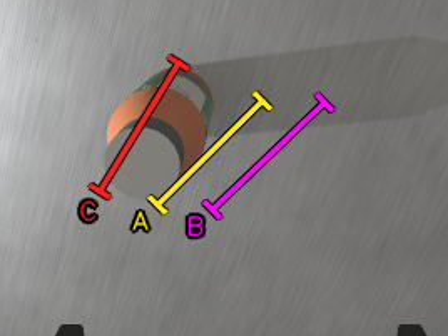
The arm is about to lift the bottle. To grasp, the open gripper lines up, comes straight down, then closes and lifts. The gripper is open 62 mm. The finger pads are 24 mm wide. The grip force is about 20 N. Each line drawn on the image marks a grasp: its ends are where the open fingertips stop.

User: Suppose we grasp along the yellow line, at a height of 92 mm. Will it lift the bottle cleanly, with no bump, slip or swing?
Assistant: No.
